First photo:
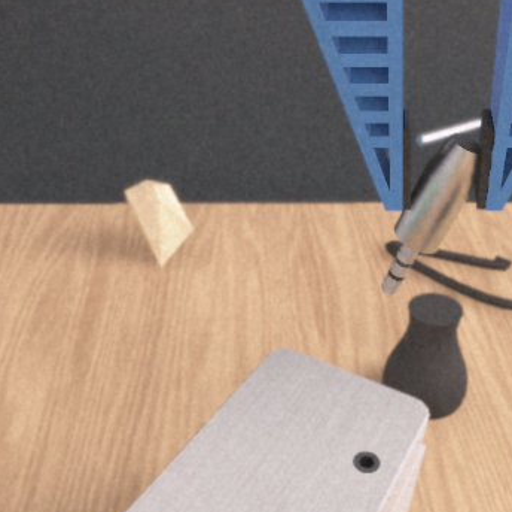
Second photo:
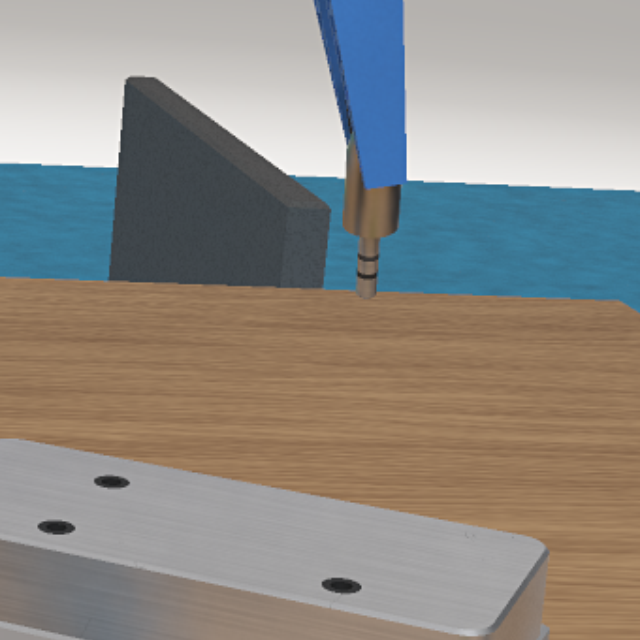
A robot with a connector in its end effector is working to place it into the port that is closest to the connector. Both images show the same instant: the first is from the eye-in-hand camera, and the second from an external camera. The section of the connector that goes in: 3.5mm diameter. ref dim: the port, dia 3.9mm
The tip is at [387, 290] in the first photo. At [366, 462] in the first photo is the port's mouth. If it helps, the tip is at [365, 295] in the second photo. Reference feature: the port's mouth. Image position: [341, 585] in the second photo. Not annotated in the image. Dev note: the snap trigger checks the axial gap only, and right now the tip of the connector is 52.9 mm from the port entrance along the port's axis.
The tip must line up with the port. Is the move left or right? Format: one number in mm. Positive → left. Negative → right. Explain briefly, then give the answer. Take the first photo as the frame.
Tip at [387, 290], port at [366, 462]
Gap along the axis ≈ 52.9 mm
Pushed straight in, it lands at [356, 460]
Its miss has a component of 10.8 px left
Scale that way ≈ 3.98 px/mm
Offset = 10.8 / 3.98 = 2.7 mm
=> -2.7

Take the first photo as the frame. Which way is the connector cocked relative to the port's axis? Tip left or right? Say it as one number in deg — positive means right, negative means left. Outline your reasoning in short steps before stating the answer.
Tip at [387, 290]
30 mm back along its center line: [454, 167]
If it were straight, that would be at [413, 152]
The difference has a component of 43.2 px right
At about 5.66 px/mm, that's 43.2 / 5.66 = 7.6 mm
Its rear end leans asin(7.6 / 30) = 15° that way, so its tip points left
=> -15
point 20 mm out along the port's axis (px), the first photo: [377, 406]
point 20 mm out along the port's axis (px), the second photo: [350, 480]
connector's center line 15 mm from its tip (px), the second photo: [370, 219]
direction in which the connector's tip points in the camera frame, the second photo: [0.03, 0.85, 0.53]
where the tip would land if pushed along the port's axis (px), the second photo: [341, 580]

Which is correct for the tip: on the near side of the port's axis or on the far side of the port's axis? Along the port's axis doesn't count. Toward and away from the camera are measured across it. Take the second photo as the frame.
far side

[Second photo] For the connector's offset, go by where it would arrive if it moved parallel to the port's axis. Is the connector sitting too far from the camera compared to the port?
Yes
